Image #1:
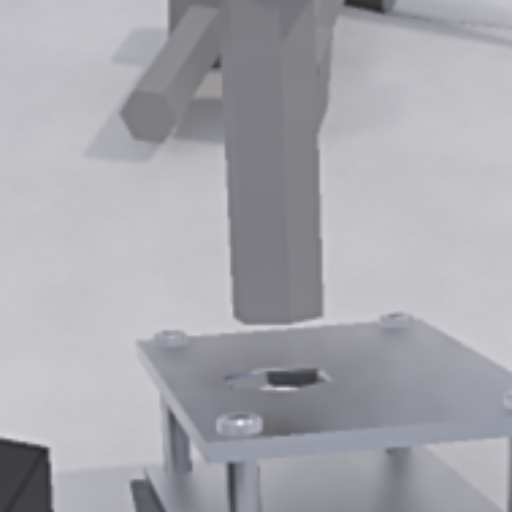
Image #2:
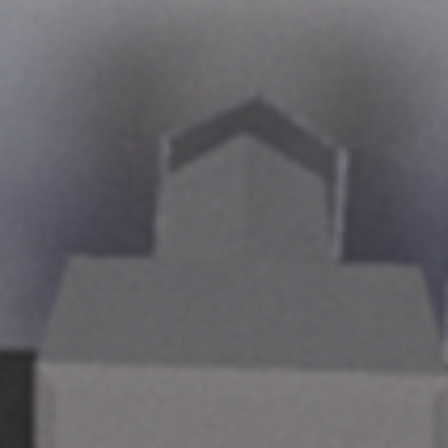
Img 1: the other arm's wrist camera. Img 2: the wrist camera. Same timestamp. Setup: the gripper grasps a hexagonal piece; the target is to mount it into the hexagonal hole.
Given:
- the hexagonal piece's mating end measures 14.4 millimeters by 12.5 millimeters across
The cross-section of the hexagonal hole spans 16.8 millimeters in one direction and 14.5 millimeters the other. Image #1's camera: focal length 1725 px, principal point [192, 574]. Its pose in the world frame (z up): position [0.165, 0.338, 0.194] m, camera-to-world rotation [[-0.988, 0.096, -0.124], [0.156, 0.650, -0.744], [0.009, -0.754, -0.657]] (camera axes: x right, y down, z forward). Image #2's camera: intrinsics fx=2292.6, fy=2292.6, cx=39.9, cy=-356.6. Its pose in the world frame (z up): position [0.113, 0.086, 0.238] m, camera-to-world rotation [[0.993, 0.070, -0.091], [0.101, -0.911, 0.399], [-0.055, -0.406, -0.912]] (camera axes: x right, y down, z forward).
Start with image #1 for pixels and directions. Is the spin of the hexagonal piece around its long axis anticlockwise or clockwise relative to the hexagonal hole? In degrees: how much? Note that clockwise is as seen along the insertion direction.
Anticlockwise, 4°
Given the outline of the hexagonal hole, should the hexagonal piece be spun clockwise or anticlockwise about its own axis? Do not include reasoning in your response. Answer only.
Clockwise
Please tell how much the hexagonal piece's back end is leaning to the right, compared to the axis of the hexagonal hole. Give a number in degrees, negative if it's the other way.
0
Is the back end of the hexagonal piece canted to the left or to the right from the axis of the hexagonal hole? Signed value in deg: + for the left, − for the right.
0
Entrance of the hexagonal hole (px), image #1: [277, 378]
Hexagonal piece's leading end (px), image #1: [278, 317]
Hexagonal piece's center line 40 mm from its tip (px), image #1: [267, 44]
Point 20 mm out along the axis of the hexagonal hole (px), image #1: [272, 248]
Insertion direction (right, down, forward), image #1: [0.05, 0.95, 0.31]
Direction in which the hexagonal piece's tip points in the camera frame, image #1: [0.05, 0.95, 0.31]
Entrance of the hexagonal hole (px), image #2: [250, 196]
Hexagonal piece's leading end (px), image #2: [244, 222]
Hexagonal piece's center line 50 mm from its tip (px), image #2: [243, 428]
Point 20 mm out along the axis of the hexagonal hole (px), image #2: [251, 257]
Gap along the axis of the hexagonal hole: 0.94 cm
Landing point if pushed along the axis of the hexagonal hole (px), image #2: [244, 196]
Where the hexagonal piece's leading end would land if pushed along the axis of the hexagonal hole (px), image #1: [280, 378]
